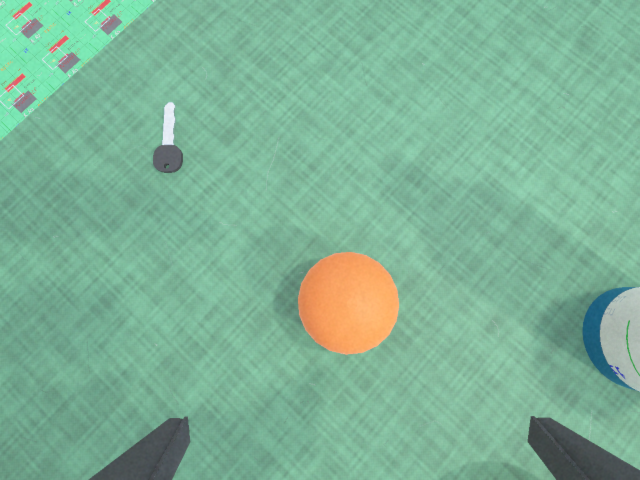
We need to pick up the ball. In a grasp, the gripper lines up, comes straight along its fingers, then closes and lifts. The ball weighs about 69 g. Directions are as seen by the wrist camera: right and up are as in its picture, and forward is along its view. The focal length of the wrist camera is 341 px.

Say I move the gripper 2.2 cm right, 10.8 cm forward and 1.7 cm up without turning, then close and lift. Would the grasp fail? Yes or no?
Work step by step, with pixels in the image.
Open fingertips: (294, 302) and (456, 301)
Their height above the table: 3.0 cm
Way in: clear.
The fingers overlap it by 3.0 cm from their tips.
Width at the pads: 5.9 cm
Once gripped, the pads press on it head-on.
Weight: about 69 g
Center of mass: (348, 301)
The pads can hold that.
Answer: No

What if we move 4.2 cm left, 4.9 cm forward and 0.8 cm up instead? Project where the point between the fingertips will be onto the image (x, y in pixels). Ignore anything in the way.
(247, 348)

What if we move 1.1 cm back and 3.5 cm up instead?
(363, 316)

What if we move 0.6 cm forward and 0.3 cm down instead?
(357, 428)

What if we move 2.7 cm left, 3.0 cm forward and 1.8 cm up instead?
(279, 336)
